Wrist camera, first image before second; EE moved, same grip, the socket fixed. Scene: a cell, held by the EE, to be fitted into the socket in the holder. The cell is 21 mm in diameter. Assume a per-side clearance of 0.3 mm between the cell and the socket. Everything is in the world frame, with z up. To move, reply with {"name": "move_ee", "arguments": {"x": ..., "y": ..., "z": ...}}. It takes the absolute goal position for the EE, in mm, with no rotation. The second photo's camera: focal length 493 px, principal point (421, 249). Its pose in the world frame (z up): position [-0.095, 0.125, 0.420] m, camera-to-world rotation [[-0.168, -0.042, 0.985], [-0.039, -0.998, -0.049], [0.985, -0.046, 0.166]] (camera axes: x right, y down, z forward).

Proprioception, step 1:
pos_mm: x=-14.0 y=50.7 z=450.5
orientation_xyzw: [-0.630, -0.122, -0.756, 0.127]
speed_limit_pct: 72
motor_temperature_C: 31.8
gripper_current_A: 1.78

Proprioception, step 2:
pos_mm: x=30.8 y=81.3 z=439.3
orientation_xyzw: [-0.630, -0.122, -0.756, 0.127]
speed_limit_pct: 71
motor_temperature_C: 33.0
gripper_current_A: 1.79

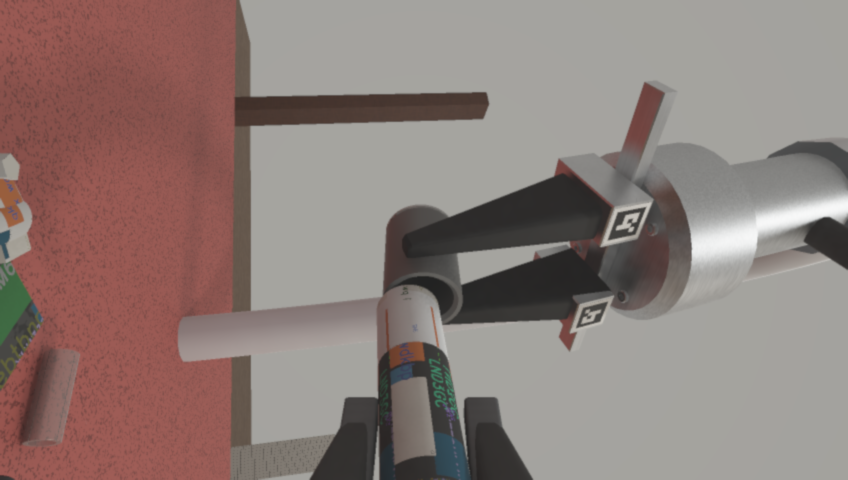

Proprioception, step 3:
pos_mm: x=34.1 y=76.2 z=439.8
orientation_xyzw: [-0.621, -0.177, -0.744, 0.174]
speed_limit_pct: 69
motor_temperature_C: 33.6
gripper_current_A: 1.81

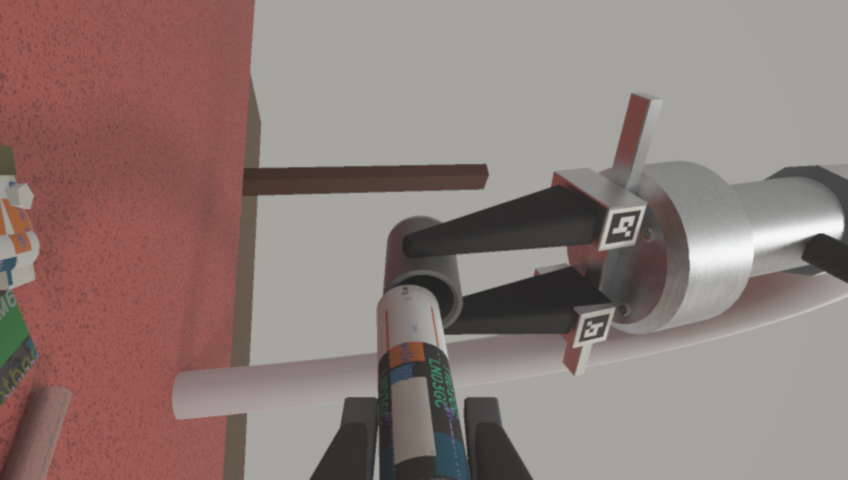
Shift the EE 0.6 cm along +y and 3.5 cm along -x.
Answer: {"name": "move_ee", "arguments": {"x": -0.9, "y": 82.2, "z": 439.8}}
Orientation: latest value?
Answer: [-0.621, -0.177, -0.744, 0.174]
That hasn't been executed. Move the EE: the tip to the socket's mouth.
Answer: {"name": "move_ee", "arguments": {"x": 33.1, "y": 78.0, "z": 444.8}}
